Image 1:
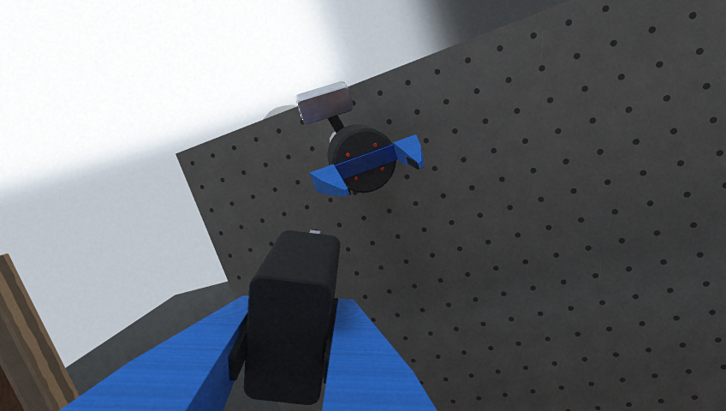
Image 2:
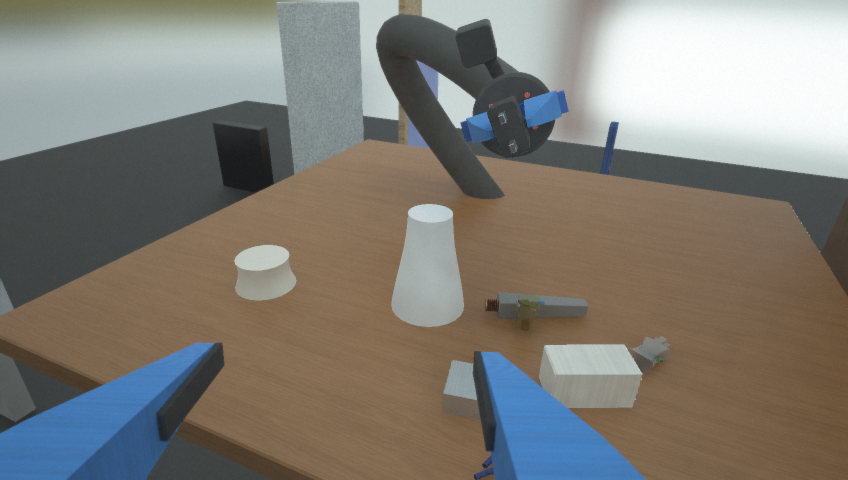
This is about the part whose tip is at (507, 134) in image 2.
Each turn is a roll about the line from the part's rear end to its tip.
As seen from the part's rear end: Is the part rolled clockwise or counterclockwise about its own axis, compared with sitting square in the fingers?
clockwise

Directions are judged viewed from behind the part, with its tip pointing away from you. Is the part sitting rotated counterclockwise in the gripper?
no

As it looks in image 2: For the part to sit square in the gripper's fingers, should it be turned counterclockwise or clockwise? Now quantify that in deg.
5 degrees clockwise

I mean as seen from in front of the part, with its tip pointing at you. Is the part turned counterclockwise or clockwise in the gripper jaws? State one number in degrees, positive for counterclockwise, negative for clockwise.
5

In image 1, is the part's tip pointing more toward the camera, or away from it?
away
